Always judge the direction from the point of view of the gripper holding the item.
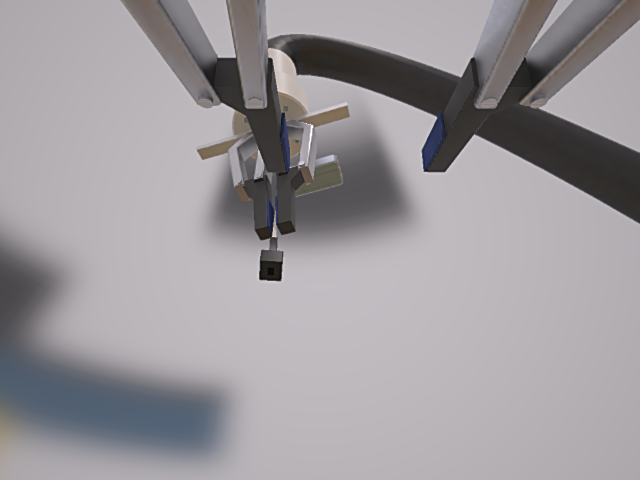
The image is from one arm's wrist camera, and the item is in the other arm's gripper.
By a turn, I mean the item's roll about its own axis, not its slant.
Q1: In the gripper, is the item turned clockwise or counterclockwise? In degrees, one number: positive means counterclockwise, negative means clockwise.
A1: 22

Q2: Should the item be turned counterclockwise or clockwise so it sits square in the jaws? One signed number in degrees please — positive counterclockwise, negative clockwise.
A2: -22
